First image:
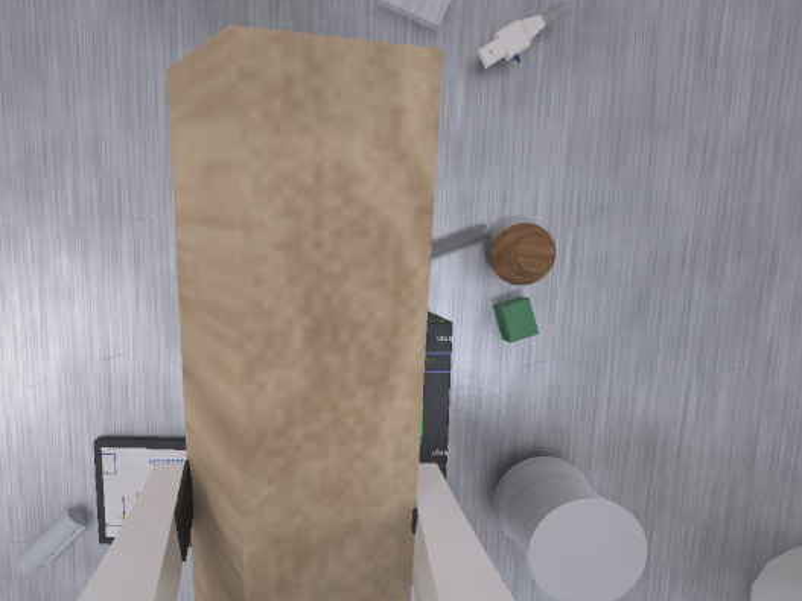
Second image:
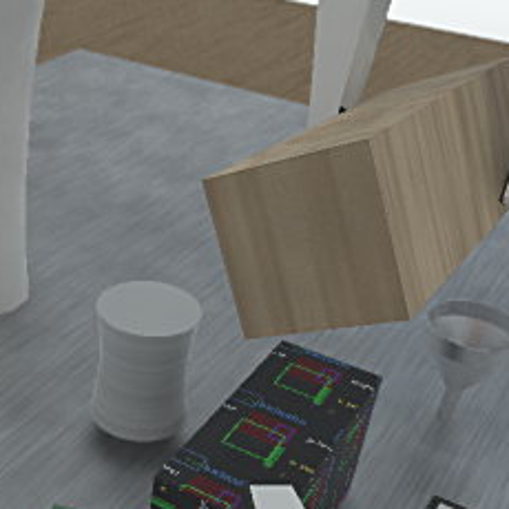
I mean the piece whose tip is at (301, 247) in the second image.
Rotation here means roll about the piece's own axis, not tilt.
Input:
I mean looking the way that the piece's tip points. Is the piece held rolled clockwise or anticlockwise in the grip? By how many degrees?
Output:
25° clockwise

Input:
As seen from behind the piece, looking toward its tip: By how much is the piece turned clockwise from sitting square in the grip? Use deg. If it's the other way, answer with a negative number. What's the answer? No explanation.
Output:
25

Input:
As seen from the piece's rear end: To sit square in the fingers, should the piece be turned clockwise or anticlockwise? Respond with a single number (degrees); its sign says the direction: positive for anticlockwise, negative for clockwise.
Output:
25

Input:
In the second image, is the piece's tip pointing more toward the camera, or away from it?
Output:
Toward
